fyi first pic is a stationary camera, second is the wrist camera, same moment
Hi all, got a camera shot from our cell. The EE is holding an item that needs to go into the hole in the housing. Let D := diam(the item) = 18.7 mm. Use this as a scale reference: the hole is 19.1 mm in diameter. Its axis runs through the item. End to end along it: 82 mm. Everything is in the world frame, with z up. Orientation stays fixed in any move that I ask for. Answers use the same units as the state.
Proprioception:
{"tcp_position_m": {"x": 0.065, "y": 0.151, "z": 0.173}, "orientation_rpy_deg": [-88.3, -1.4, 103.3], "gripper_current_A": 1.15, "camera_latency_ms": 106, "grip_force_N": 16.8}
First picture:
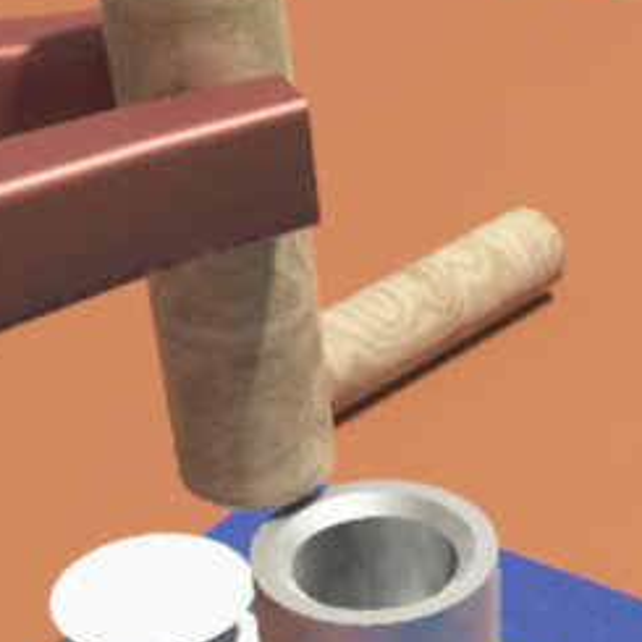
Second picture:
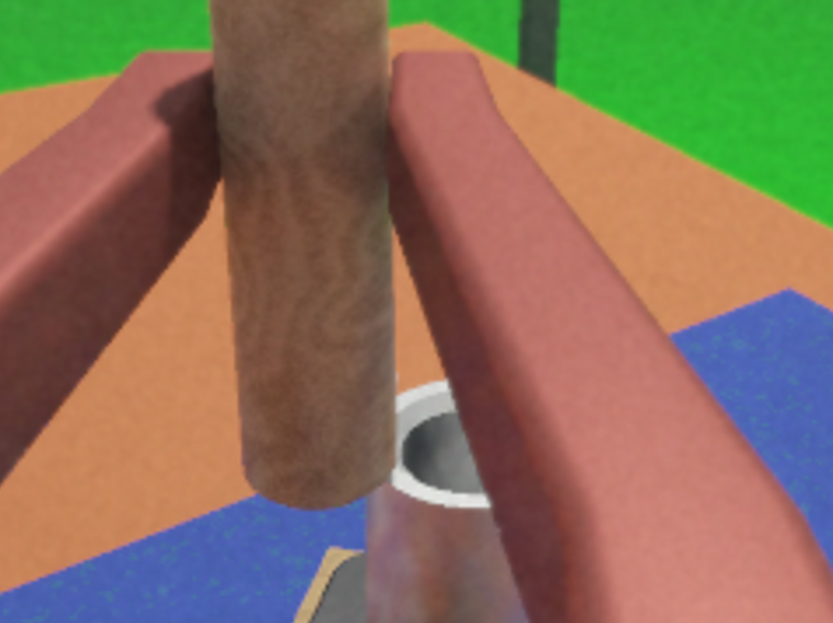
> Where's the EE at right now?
{"x": 0.065, "y": 0.151, "z": 0.173}
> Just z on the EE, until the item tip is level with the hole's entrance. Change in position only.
{"x": 0.000, "y": 0.000, "z": 0.000}
